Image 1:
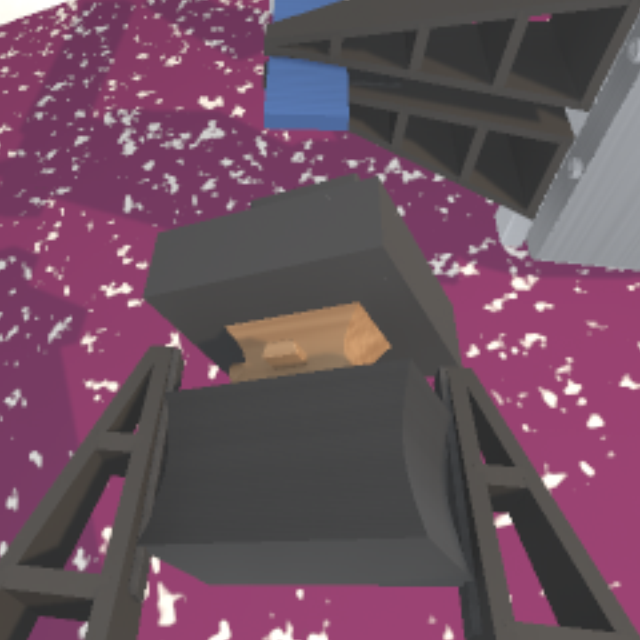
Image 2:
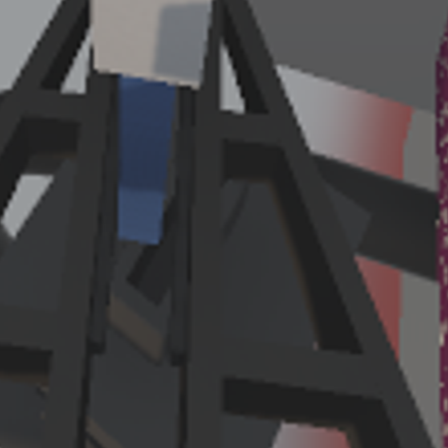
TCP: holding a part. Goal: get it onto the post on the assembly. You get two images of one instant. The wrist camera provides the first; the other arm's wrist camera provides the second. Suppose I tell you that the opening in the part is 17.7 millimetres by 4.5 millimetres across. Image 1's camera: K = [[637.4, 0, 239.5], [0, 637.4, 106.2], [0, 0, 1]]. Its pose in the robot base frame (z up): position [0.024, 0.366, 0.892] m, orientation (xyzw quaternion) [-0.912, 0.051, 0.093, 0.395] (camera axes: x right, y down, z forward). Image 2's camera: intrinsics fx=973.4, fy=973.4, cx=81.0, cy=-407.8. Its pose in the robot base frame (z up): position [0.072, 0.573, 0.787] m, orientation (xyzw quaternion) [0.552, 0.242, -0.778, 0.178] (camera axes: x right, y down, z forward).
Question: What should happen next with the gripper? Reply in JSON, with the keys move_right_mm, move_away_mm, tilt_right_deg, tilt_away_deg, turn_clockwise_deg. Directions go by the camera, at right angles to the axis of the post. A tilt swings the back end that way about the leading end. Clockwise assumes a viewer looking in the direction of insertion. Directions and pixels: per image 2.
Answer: {"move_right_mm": -4.5, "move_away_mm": 1.4, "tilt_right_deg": 0, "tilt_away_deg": 0, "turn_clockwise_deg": 25}
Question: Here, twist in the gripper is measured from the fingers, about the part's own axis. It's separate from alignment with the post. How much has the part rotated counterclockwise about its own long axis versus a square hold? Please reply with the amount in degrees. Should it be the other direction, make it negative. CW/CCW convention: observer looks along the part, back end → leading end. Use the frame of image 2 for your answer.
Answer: 25
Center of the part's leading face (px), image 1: (310, 199)
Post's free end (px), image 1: (305, 122)
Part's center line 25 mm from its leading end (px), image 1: (307, 318)
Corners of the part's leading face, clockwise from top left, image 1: (250, 199), (356, 171), (373, 199), (270, 225)
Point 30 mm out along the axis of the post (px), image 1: (302, 242)
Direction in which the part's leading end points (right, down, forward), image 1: [0.10, -0.67, 0.73]
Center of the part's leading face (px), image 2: (181, 221)
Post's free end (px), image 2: (149, 150)
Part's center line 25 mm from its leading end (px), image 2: (172, 278)
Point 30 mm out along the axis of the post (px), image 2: (143, 235)
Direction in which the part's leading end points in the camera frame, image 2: [-0.02, -0.74, -0.67]
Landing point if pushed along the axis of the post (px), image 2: (189, 172)
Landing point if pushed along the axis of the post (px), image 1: (312, 137)
